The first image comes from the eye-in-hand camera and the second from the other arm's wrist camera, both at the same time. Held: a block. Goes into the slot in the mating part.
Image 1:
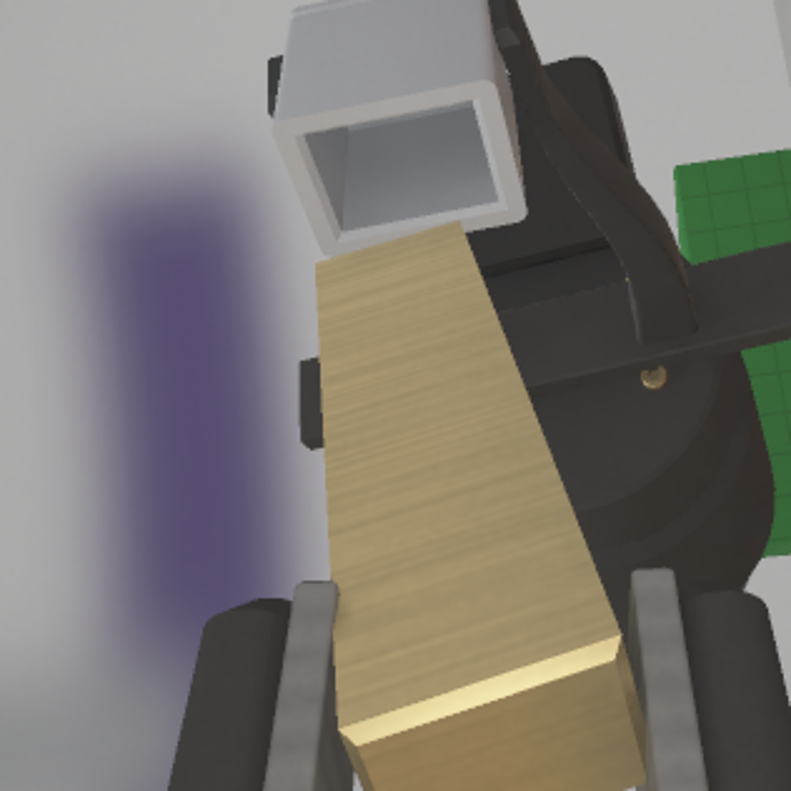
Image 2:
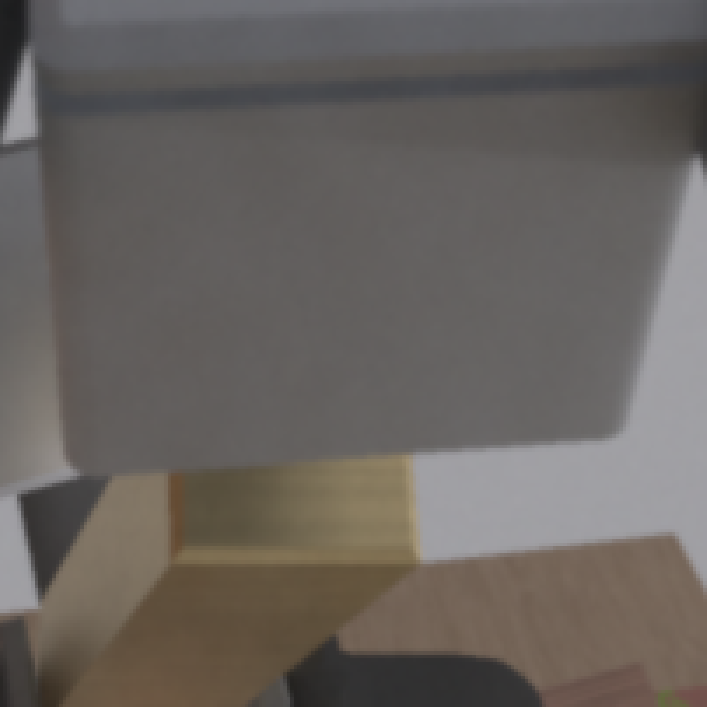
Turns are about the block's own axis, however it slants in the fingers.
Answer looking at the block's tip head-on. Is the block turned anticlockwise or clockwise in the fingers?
Clockwise
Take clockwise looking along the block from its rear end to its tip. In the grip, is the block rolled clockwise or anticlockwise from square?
Anticlockwise
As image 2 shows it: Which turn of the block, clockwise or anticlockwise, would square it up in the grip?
Anticlockwise
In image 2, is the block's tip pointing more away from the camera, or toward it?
Toward
